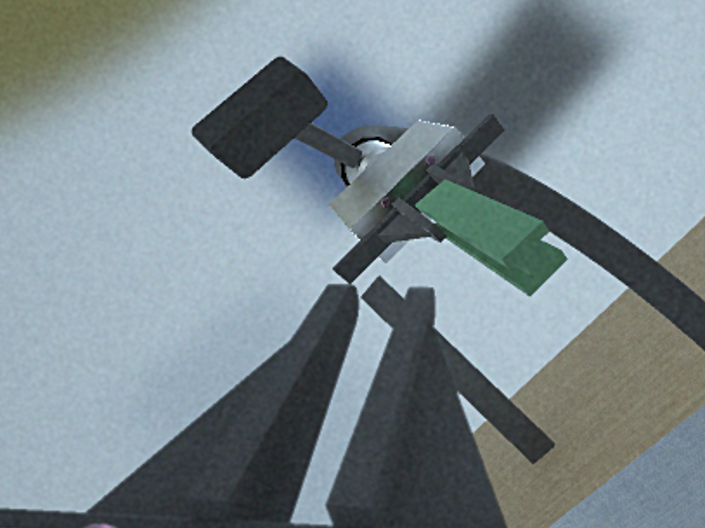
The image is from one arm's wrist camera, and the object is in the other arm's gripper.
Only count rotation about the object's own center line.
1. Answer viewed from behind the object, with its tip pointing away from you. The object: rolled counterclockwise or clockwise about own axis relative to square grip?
counterclockwise
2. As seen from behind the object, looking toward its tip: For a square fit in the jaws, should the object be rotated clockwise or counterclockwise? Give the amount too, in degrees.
clockwise, 5 deg
